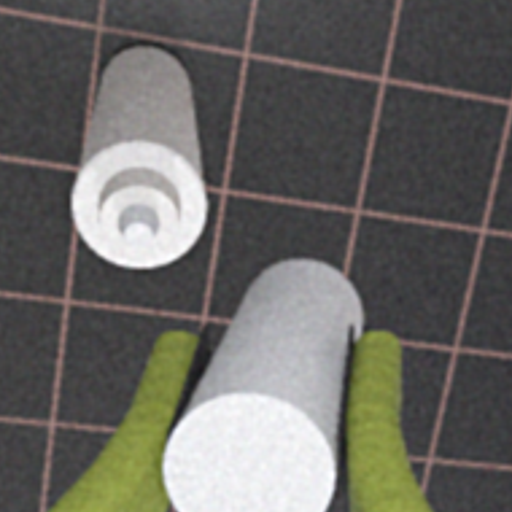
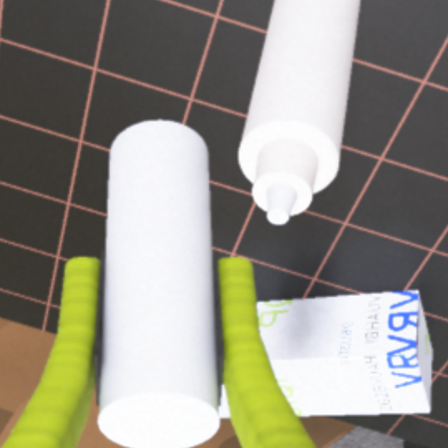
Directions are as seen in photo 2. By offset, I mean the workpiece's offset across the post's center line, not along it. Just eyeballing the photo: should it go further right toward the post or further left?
It should go further right.

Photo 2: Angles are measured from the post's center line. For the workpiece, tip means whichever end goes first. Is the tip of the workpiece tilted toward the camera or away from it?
toward

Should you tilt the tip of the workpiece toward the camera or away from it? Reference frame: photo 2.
away

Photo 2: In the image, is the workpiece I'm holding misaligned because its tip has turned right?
No

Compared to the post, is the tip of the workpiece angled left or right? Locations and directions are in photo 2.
Left.

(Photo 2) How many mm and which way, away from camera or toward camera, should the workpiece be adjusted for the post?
10 mm away from the camera.

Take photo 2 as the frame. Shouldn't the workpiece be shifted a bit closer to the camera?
No

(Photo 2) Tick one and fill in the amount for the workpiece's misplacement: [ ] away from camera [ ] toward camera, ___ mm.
Toward camera, 10 mm
